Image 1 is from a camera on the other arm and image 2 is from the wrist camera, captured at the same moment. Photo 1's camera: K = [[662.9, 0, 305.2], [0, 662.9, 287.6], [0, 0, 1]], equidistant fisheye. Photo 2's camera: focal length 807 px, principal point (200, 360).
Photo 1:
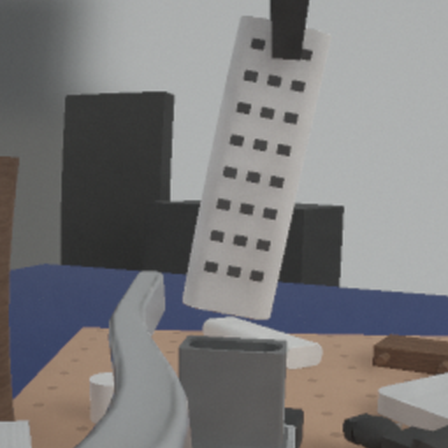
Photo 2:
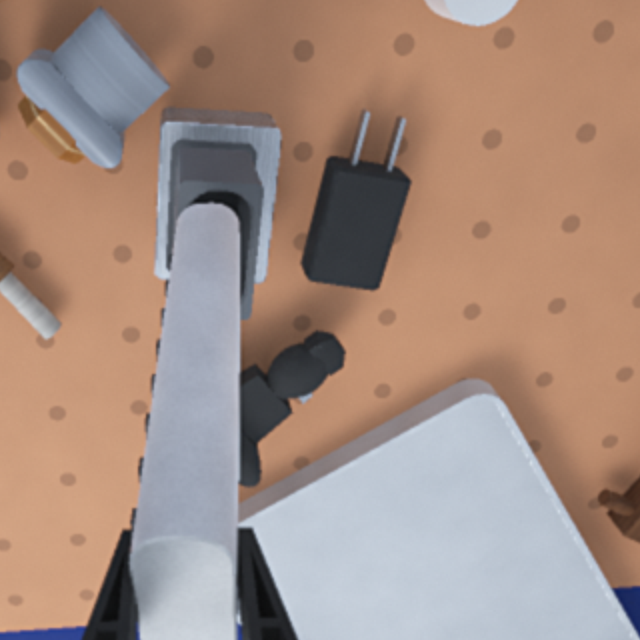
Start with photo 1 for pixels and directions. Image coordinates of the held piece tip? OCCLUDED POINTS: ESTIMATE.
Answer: (226, 308)
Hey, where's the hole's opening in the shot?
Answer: (234, 344)
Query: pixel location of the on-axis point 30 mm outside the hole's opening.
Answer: (236, 269)
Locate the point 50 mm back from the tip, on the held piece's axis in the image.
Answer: (251, 183)
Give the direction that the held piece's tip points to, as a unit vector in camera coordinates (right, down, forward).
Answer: [-0.22, 0.95, 0.22]
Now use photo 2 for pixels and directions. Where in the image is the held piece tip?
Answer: (209, 260)
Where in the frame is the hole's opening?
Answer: (216, 253)
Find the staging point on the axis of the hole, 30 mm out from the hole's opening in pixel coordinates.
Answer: (224, 294)
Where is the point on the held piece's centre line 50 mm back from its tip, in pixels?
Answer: (201, 375)
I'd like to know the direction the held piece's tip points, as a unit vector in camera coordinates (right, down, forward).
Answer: [0.04, -0.61, 0.79]
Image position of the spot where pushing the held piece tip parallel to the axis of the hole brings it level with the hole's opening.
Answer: (206, 241)
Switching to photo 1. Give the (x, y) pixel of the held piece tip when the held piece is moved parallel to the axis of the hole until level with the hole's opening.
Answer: (225, 345)
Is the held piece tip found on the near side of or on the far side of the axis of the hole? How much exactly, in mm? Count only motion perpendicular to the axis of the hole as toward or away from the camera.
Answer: Near side, 2.9 mm
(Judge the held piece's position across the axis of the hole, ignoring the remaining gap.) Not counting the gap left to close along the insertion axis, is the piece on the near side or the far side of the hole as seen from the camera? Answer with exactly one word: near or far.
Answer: near
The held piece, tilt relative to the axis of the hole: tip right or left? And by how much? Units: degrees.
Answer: Left, 9°
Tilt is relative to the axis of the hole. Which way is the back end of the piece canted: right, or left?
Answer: It's canted right.
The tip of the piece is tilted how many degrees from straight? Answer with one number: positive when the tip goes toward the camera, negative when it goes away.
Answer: -5°
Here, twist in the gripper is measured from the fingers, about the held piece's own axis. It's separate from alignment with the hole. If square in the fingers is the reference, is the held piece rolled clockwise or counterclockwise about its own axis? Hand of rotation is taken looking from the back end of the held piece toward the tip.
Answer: Counterclockwise
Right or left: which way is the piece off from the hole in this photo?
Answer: It's off to the left.
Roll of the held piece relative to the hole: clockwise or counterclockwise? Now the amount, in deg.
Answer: Counterclockwise, 6°
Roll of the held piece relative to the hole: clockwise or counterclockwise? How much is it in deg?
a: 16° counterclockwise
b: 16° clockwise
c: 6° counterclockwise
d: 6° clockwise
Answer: c
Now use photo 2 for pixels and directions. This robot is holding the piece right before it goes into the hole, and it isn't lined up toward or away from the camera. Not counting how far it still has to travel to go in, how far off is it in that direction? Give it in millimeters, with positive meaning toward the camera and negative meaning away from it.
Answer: +4.0 mm
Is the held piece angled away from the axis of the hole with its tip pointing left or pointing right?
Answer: Right
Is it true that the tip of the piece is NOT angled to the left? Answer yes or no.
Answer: yes
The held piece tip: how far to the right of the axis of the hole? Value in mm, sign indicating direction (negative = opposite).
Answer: -2.4
